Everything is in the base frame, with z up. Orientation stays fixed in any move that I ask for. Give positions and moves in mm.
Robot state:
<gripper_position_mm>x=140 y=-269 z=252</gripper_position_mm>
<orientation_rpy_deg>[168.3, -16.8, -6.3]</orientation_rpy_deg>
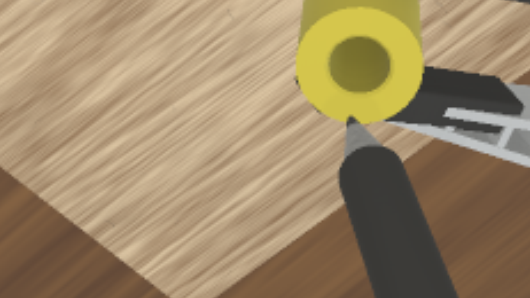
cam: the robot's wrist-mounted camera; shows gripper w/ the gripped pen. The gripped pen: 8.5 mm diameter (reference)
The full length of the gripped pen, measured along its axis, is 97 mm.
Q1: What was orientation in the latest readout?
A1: [168.3, -16.8, -6.3]
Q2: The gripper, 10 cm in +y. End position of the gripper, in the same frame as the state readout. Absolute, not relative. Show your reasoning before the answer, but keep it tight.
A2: Now at x=140 y=-269 z=252
Move by x=0 y=100 z=0
x: 140 + 0 = 140
y: -269 + 100 = -169
z: 252 + 0 = 252
Answer: x=140 y=-169 z=252
